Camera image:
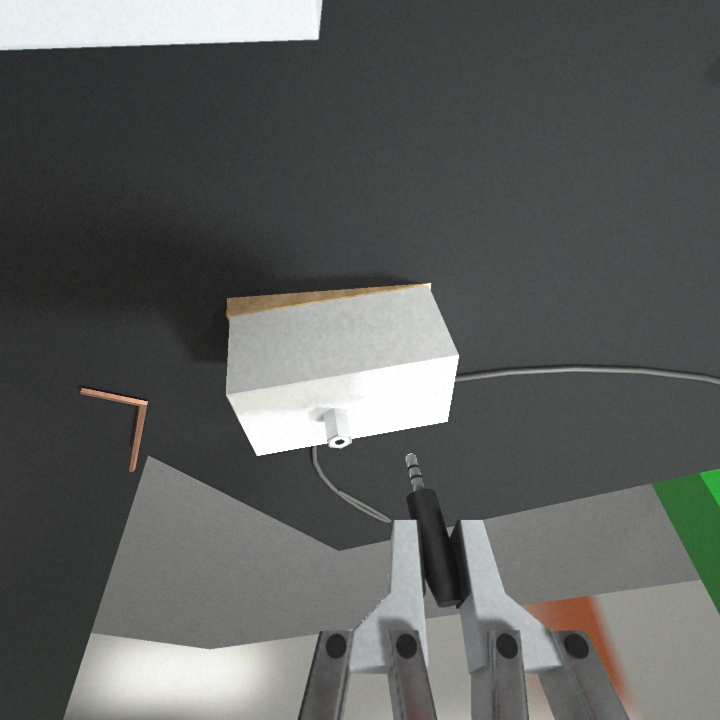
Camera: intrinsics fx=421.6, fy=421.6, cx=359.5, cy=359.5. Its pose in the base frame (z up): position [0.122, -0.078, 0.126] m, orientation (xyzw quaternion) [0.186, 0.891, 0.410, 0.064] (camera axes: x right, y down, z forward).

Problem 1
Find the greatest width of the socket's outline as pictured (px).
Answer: 11
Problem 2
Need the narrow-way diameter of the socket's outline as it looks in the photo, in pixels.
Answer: 6
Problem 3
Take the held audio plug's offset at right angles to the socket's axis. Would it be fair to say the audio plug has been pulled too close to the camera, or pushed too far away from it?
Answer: pulled
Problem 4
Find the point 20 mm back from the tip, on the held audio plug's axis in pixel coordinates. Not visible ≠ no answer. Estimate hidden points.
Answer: x=426, y=515
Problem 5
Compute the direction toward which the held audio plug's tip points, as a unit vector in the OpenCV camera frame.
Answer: [-0.15, -0.71, 0.69]
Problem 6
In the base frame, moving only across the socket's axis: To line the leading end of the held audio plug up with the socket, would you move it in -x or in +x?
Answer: +x
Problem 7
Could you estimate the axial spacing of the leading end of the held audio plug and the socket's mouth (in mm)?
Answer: 11.8
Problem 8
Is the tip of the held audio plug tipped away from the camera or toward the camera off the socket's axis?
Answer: Away
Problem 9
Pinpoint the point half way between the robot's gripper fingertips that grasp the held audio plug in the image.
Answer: x=434, y=531
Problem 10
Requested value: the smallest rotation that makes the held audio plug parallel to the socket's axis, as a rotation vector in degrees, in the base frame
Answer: [-3, 0, 0]
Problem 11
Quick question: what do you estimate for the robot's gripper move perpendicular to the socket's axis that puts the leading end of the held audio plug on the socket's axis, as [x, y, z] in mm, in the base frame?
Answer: [21.5, -3.3, 2.8]
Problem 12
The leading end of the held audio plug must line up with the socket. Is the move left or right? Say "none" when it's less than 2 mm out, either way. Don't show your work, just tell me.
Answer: Left
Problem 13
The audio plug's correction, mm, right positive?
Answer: -21.8 mm
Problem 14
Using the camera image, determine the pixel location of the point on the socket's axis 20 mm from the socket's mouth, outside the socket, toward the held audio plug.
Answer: x=348, y=497
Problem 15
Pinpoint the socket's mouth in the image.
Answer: x=339, y=442
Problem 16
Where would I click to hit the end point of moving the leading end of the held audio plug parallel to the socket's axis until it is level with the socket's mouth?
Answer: x=401, y=424
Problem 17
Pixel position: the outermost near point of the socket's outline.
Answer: x=338, y=439
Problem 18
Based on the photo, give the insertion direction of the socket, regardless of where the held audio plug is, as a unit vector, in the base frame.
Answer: [0.12, -0.04, -0.99]
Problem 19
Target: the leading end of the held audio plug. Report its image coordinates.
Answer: x=410, y=455
